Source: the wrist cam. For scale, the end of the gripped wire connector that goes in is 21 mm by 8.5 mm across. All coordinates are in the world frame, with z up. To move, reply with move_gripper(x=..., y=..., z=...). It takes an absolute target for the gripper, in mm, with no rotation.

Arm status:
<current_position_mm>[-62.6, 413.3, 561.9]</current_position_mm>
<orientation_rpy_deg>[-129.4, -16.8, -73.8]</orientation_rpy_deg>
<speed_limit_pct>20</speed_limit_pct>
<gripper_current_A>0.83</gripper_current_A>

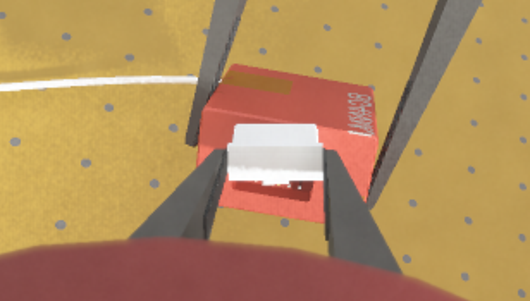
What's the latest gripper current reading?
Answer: 0.83 A
